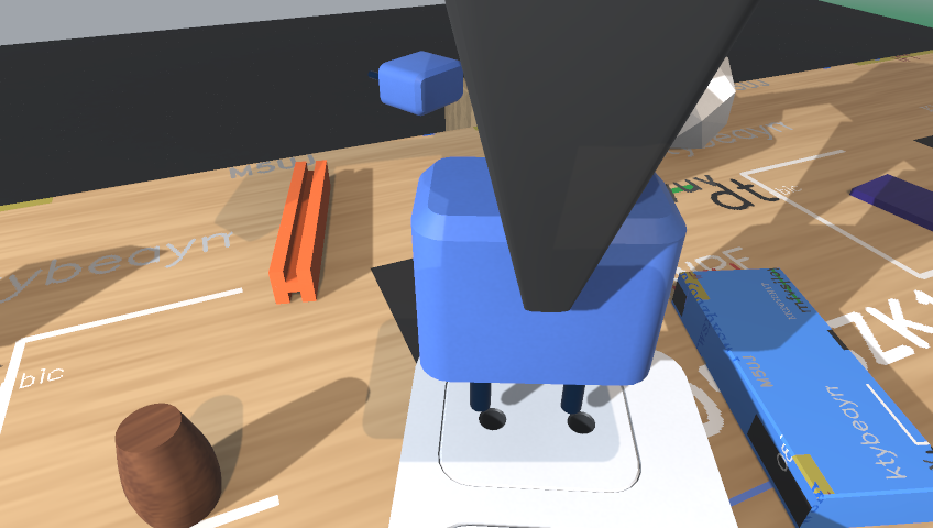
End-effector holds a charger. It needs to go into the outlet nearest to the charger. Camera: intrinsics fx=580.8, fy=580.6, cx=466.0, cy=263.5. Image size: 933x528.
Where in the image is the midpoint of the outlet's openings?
(536, 420)

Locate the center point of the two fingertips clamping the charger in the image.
(538, 247)

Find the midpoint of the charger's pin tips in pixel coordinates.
(525, 406)

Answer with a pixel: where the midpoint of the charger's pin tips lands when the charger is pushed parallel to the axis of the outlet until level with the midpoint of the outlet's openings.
(524, 420)

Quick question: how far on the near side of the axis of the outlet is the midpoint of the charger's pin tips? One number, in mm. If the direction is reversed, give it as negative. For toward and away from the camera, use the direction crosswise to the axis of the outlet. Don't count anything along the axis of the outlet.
0.5

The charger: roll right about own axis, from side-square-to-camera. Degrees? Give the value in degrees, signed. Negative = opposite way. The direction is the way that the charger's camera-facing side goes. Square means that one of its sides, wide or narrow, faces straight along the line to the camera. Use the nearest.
7

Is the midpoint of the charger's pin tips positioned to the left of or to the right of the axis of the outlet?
left

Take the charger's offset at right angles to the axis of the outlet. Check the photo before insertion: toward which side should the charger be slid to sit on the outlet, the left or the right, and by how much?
The right, 2.7 mm

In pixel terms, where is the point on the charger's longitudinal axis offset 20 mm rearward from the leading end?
(531, 336)

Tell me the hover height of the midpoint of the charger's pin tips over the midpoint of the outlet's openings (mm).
4.7 mm

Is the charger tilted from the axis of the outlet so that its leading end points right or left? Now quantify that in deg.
0 degrees

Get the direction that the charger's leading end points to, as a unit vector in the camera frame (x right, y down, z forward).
[0.00, 0.81, 0.59]
